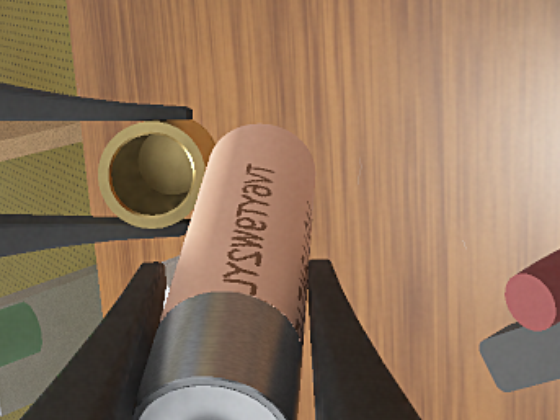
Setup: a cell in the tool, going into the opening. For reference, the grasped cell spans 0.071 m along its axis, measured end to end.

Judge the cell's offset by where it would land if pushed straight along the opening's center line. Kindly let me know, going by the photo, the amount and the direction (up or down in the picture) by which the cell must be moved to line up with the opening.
Down, 6.8 mm
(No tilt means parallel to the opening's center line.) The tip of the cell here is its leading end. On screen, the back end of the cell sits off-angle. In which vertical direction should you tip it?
Up
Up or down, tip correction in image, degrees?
Down 23°
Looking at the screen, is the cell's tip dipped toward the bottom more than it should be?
No
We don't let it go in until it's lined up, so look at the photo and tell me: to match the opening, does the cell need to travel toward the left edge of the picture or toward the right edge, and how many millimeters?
Toward the left edge, 30.2 mm
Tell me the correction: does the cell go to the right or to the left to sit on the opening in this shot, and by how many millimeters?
To the left, 30.2 millimeters
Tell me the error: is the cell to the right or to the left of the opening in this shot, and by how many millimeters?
To the right, 30.2 millimeters
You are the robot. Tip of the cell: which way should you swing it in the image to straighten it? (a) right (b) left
b
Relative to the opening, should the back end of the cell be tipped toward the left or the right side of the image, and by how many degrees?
Toward the right side, 4 degrees
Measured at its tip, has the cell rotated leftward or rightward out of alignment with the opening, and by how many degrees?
Rightward, 4°
